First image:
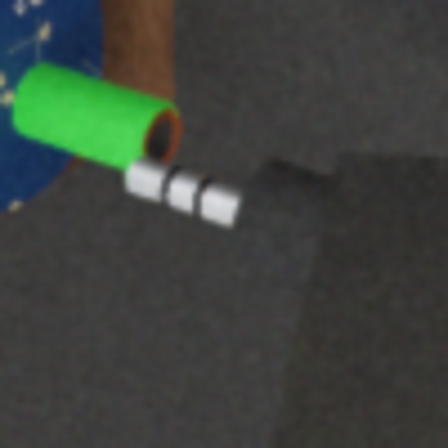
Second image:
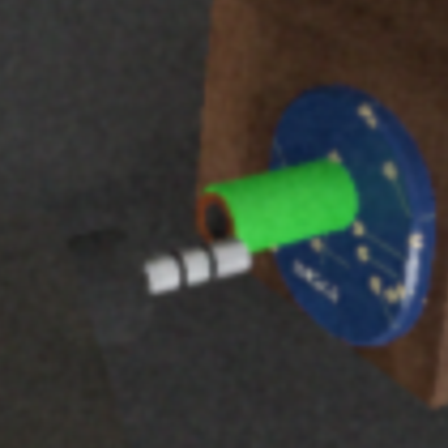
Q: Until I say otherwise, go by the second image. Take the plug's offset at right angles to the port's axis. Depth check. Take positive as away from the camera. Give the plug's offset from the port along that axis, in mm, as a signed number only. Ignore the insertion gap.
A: -5.1

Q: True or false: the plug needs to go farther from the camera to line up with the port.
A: True

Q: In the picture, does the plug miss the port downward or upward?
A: It misses downward in the picture.

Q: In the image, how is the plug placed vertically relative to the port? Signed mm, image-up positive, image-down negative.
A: -3.5 mm
